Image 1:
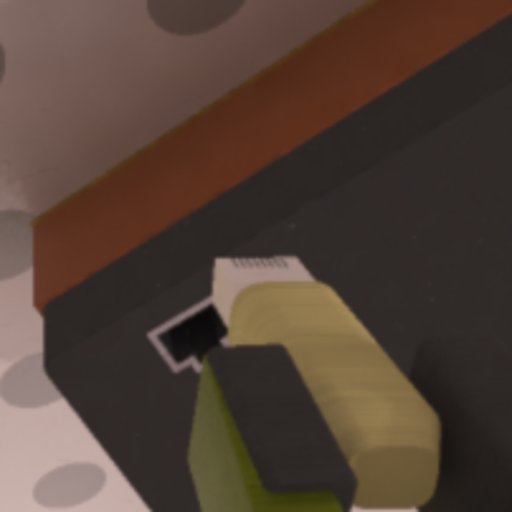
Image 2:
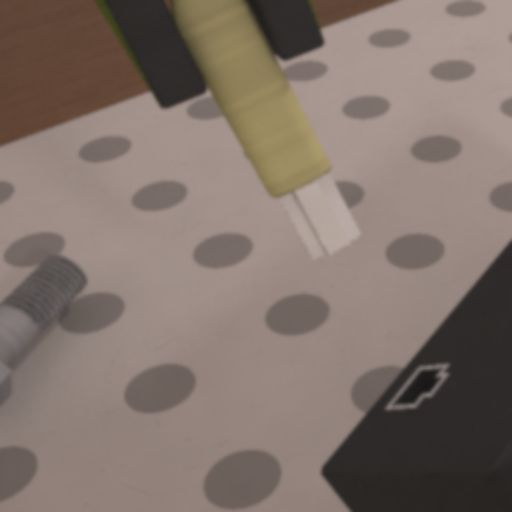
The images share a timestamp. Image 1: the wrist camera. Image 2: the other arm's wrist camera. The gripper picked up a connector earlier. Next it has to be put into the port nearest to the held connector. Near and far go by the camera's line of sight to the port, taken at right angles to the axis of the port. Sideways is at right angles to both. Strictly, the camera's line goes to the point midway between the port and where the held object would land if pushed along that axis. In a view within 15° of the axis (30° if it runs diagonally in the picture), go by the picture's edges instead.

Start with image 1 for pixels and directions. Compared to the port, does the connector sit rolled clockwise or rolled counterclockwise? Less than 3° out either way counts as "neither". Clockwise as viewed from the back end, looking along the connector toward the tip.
Clockwise
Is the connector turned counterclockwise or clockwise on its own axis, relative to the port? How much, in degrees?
Clockwise, 36°
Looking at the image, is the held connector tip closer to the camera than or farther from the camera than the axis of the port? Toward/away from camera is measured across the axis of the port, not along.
Closer
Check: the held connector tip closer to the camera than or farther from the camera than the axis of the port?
Closer
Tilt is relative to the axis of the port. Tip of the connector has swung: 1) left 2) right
1
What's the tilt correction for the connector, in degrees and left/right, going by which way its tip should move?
4° right
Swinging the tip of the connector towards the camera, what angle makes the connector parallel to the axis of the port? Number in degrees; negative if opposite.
-2
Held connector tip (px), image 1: [253, 278]
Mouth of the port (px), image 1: [195, 333]
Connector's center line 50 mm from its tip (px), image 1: [372, 451]
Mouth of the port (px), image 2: [417, 386]
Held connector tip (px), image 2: [335, 245]
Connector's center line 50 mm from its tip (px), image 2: [207, 8]
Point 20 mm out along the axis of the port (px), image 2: [367, 311]
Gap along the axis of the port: 0.029 m
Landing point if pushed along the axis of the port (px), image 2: [403, 349]
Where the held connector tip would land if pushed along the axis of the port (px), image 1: [223, 215]
